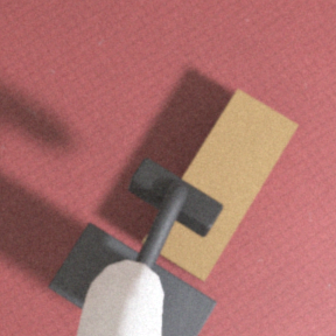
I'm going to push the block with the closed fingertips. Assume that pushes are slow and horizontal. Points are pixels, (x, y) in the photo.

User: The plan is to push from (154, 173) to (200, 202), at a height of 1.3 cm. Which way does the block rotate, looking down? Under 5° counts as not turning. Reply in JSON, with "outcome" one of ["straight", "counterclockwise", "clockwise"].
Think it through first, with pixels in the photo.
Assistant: In the photo, it goes mostly right.
The center of mass is at (220, 186).
The push's line passes below the center of mass.
Pushing right, below the center of mass, turns it counterclockwise.
Answer: {"outcome": "counterclockwise"}
